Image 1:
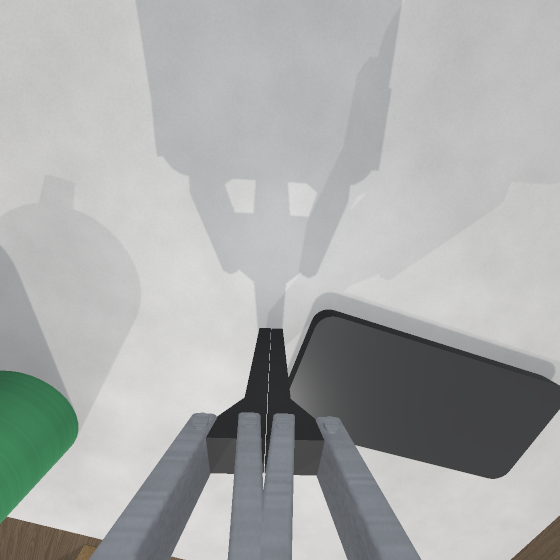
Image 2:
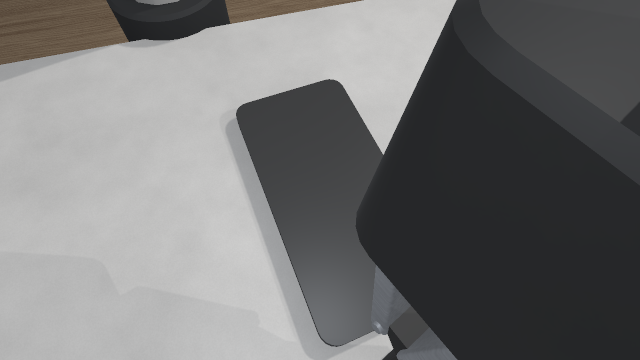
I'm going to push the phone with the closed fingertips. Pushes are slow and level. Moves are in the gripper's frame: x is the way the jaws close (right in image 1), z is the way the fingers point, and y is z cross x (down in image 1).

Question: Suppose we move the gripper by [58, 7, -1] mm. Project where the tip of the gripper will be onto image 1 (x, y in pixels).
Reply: [370, 356]

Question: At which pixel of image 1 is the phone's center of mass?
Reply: [418, 401]

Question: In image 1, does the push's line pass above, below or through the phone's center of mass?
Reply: Above it

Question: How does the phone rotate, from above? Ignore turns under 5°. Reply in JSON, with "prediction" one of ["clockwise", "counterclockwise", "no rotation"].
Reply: {"prediction": "clockwise"}
